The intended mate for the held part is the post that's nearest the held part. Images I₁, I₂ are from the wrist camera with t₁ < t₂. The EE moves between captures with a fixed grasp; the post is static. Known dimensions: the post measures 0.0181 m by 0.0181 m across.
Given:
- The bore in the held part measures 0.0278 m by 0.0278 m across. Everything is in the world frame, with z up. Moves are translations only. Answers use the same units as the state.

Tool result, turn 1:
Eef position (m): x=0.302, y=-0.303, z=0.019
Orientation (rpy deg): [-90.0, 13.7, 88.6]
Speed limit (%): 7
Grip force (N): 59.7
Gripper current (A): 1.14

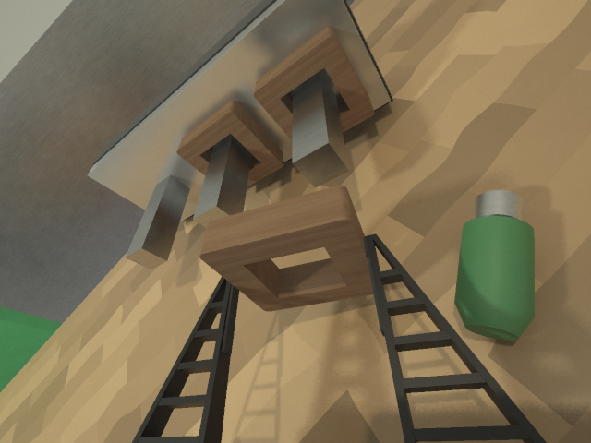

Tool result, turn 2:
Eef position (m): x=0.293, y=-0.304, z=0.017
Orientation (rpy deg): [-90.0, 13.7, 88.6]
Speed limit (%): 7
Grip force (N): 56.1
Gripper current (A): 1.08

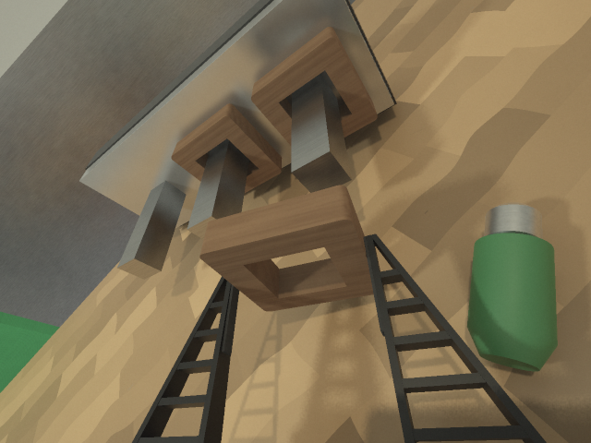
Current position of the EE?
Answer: x=0.293, y=-0.304, z=0.017
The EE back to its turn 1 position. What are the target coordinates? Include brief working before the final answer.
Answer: Now at x=0.293, y=-0.304, z=0.017
Move by x=0.009, y=0.001, z=0.002
x: 0.293 + 0.009 = 0.302
y: -0.304 + 0.001 = -0.303
z: 0.017 + 0.002 = 0.019
So: x=0.302, y=-0.303, z=0.019
